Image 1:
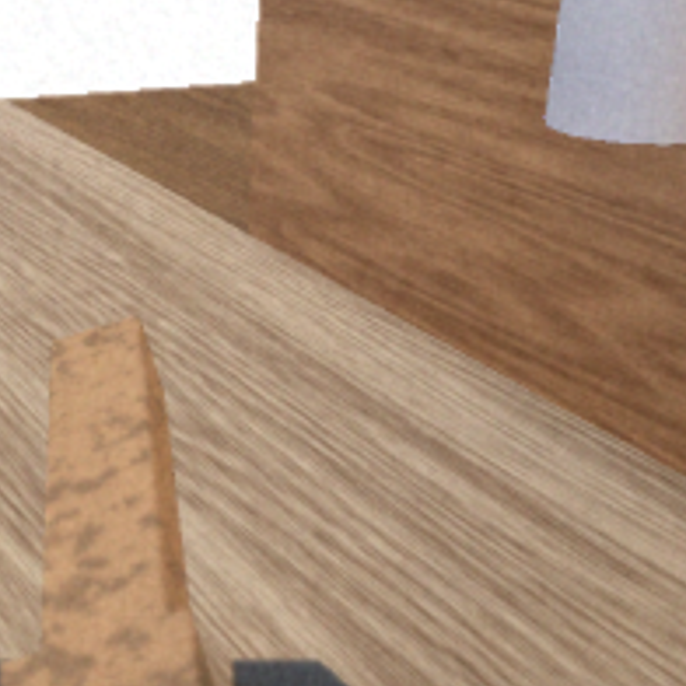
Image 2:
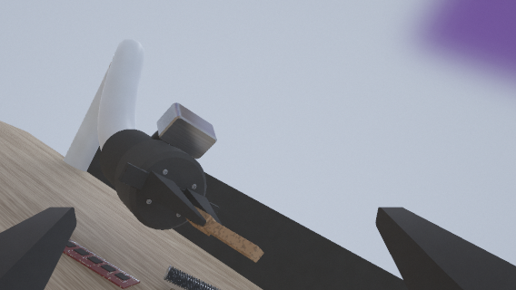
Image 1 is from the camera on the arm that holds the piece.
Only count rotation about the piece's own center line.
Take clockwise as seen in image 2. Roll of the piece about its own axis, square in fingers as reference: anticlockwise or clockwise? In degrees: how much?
clockwise, 18°
